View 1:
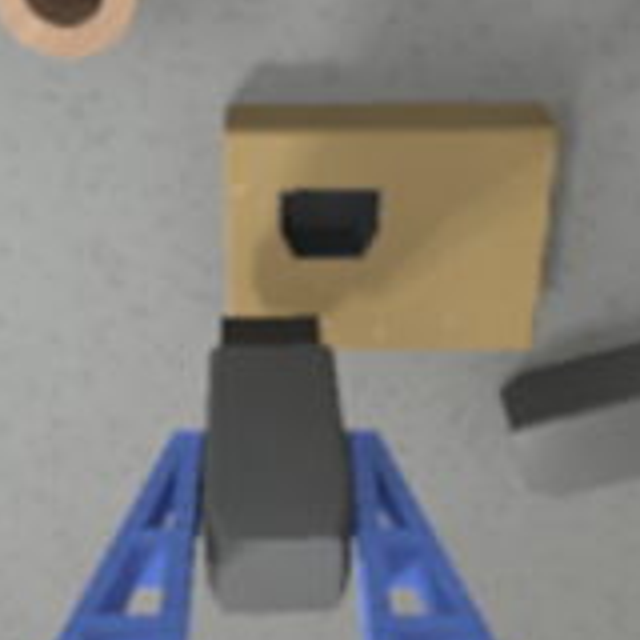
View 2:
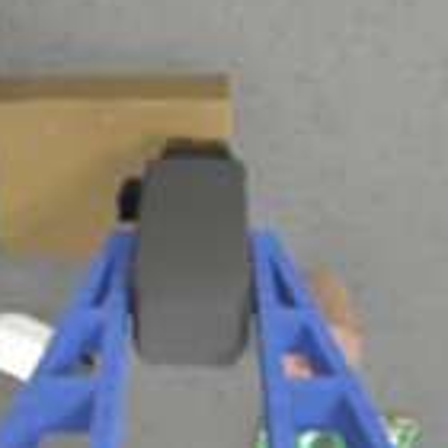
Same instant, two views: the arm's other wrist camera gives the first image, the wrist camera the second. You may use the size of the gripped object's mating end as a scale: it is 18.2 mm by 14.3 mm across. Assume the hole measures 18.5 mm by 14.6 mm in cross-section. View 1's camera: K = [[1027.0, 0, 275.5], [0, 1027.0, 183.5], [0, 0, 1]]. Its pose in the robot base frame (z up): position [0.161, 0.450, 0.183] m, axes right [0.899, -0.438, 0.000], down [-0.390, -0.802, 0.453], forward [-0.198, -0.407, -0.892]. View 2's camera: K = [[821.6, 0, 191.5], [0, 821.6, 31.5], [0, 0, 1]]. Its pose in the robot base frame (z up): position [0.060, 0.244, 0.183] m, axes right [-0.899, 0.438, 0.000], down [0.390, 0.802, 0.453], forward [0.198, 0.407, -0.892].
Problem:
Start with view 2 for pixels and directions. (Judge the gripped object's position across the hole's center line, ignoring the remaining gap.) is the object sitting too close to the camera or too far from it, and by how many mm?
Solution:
too close to the camera, 20 mm

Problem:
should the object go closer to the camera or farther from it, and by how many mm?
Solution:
farther from the camera, 20 mm

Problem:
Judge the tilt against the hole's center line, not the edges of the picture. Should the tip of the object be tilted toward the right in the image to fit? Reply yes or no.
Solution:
no

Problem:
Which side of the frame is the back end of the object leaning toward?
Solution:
Left

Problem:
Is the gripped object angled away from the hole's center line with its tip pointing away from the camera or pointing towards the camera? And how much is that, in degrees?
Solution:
Away, 2.0 degrees

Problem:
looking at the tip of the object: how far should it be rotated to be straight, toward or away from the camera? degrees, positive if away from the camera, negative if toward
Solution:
-2.0°

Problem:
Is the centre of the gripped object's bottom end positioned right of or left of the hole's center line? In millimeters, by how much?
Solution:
Right, 11 mm

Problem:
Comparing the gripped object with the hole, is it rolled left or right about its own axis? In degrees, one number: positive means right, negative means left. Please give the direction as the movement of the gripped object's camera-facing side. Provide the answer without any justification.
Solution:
0.5
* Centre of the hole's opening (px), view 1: (329, 224)
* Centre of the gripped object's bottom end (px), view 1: (269, 345)
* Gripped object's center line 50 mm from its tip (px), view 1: (279, 559)
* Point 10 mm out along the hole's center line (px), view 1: (331, 251)
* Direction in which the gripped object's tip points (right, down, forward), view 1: [-0.03, -0.48, 0.87]
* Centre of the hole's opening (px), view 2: (152, 200)
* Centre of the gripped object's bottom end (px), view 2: (196, 163)
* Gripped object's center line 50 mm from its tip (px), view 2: (189, 320)
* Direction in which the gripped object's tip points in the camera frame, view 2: [0.03, -0.42, 0.91]
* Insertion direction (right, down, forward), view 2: [0.00, -0.45, 0.89]
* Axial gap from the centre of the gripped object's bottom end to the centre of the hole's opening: 11 mm
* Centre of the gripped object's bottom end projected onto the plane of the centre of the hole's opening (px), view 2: (196, 136)
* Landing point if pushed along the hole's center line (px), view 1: (270, 311)

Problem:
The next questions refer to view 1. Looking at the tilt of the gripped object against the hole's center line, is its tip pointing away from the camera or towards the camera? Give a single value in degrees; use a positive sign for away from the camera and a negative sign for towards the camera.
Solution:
-2.1
